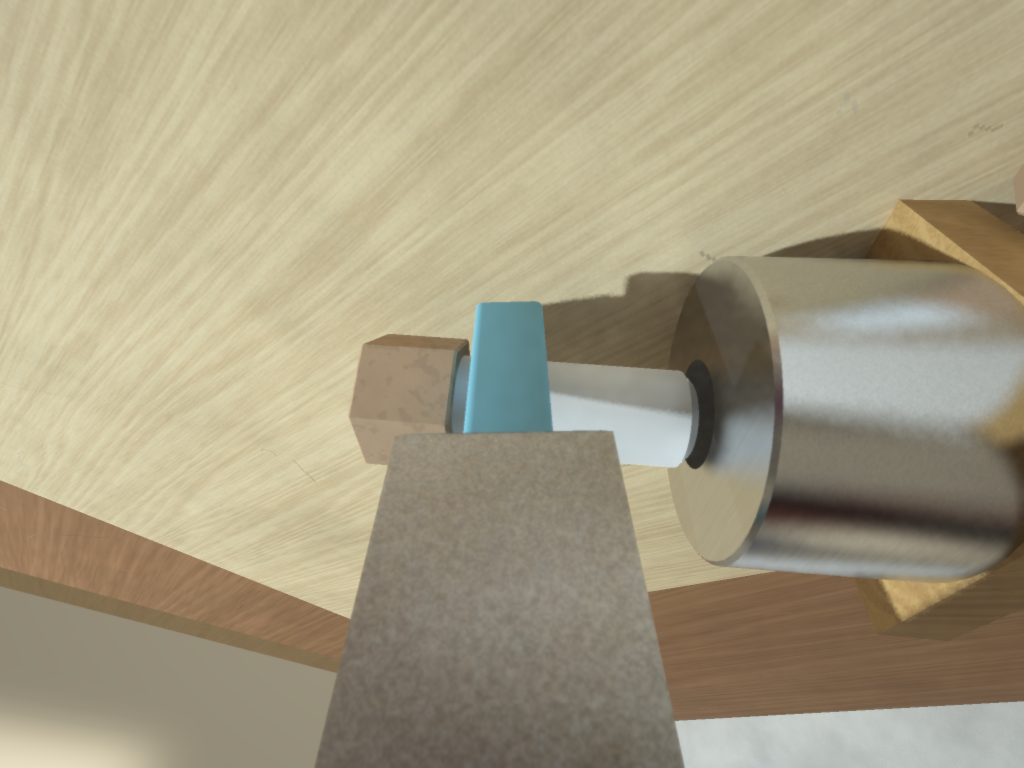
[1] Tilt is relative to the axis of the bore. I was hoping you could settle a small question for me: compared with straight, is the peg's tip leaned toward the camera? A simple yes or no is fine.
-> No

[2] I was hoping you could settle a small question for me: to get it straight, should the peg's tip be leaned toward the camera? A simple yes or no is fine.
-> Yes

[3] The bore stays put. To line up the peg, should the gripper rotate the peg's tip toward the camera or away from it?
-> Rotate the tip 2° toward the camera.

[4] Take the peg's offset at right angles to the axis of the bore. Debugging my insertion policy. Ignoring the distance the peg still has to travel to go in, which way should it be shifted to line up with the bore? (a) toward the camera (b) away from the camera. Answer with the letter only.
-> a

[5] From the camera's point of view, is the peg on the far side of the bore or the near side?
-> The far side

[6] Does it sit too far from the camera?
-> Yes.

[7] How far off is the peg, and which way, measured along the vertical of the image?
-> 1.3 mm toward the bottom

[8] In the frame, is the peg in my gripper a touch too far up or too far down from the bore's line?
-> down

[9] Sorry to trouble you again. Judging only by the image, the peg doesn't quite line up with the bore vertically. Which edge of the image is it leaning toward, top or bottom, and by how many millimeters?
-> Bottom, 1.3 mm
